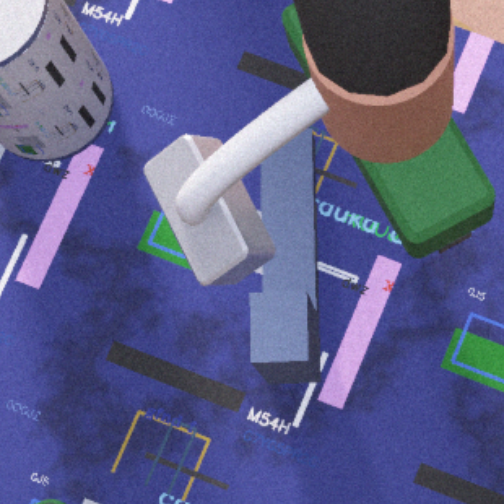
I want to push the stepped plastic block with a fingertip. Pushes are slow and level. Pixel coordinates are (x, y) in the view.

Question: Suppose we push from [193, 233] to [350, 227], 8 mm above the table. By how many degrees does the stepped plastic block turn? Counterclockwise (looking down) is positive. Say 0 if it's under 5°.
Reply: -45
